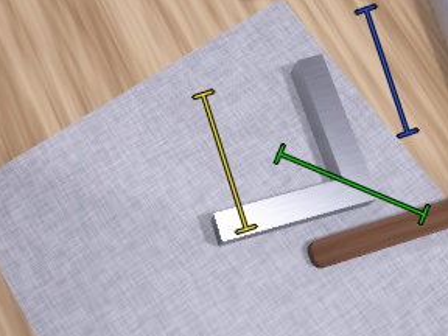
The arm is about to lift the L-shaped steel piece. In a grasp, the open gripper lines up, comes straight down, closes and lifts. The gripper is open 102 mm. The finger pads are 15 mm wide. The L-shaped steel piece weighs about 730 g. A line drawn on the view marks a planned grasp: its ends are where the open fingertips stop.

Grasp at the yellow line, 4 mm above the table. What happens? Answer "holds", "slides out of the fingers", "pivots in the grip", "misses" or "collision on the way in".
collision on the way in
